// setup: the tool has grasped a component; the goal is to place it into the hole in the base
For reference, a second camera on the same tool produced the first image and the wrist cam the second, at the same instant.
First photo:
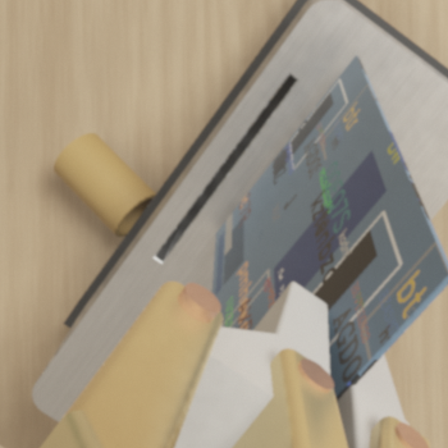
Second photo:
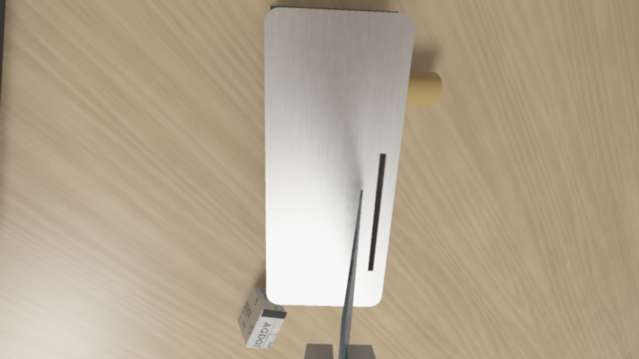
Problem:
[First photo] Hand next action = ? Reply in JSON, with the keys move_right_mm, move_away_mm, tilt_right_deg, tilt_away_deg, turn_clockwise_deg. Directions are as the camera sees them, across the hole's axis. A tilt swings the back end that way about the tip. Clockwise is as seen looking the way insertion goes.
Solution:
{"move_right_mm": -12.1, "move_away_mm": 10.3, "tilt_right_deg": -7, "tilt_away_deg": -9, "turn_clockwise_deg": 0}
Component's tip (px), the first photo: [284, 148]
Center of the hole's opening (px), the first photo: [224, 171]
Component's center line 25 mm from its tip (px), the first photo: [290, 200]
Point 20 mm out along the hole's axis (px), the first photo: [214, 196]
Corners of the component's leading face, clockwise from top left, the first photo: [352, 59], [355, 61], [222, 230], [219, 228]
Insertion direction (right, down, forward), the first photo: [0.00, -0.23, 0.97]
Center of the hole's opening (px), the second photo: [376, 216]
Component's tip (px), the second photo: [357, 249]
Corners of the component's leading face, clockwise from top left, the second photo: [360, 192], [363, 192], [353, 302], [351, 301]
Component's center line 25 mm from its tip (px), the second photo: [353, 279]
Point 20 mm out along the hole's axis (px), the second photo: [384, 240]
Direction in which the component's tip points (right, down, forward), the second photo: [0.15, -0.27, 0.95]
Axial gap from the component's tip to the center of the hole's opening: 4.6 mm
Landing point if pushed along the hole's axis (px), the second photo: [355, 243]
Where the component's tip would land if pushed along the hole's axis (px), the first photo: [285, 143]

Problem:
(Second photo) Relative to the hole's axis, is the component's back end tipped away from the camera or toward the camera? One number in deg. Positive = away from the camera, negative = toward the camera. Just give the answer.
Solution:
-9

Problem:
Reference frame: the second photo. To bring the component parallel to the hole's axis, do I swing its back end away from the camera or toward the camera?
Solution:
Away
